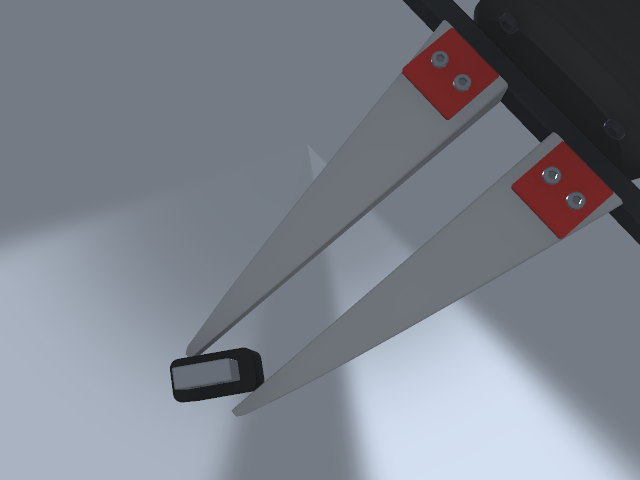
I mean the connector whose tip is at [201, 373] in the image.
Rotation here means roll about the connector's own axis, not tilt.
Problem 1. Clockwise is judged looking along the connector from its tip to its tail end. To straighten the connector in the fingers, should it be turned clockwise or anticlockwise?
Anticlockwise

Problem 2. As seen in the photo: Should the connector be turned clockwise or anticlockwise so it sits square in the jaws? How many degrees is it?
Anticlockwise, 31°

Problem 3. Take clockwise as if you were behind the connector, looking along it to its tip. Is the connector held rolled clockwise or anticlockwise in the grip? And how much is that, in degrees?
Anticlockwise, 31°
